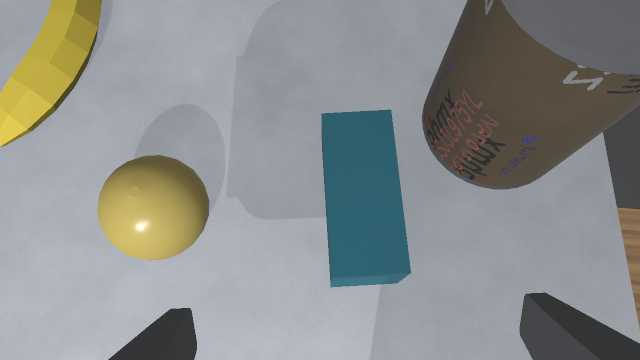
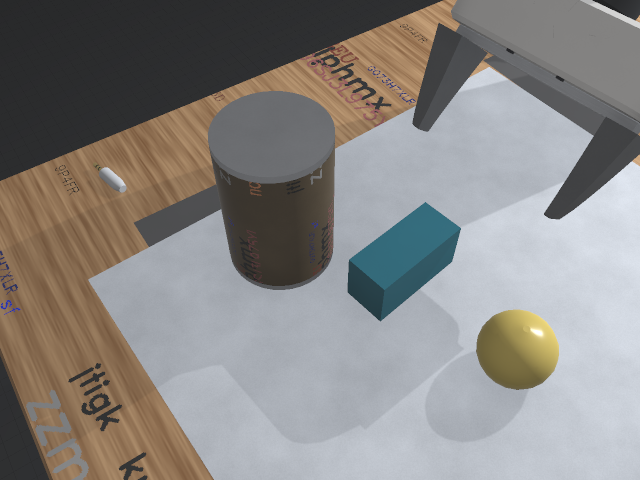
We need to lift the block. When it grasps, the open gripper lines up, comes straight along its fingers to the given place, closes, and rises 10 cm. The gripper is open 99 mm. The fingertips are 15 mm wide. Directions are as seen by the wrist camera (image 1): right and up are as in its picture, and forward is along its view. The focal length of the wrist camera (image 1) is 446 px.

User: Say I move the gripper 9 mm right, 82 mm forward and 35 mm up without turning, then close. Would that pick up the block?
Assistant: Yes

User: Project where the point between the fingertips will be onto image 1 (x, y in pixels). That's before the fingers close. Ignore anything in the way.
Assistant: [361, 195]

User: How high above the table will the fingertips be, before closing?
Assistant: 8 mm

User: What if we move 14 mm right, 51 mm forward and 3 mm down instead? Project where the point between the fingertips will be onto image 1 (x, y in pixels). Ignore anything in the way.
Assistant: [381, 288]

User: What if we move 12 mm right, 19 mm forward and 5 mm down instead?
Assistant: [389, 318]

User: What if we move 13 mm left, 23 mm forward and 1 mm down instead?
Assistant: [316, 300]

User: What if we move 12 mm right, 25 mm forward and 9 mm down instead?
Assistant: [384, 324]

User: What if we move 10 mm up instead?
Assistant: [358, 287]

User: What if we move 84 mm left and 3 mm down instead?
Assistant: [80, 330]
